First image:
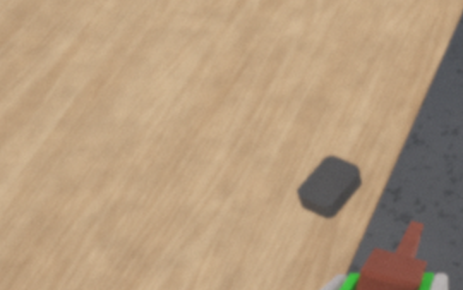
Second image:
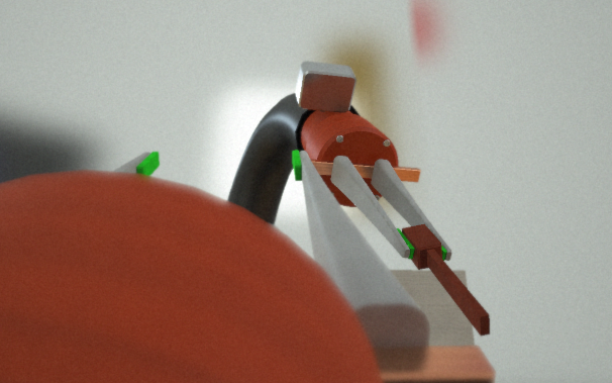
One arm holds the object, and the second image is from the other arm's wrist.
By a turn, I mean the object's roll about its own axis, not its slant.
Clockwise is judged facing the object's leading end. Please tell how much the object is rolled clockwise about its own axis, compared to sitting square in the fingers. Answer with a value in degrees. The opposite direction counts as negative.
-15.9
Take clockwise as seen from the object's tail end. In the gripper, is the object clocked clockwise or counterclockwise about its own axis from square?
clockwise
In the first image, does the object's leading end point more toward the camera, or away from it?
away
